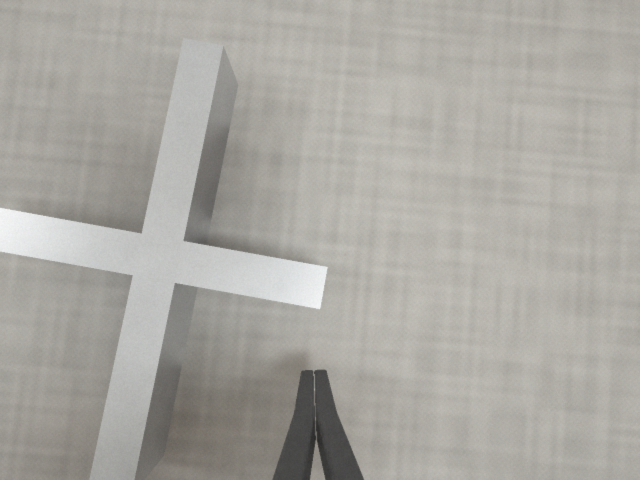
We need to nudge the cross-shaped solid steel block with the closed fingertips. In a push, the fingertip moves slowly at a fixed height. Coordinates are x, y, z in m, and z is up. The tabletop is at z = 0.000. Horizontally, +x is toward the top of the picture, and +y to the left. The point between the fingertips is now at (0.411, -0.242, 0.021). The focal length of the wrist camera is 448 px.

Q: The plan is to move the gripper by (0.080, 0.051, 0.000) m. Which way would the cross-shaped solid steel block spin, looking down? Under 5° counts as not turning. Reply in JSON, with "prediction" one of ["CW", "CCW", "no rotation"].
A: {"prediction": "CCW"}

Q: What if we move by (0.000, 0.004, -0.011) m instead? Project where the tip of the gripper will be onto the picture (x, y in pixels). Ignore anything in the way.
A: (302, 377)

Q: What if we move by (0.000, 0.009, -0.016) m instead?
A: (290, 374)

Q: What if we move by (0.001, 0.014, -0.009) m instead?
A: (276, 376)
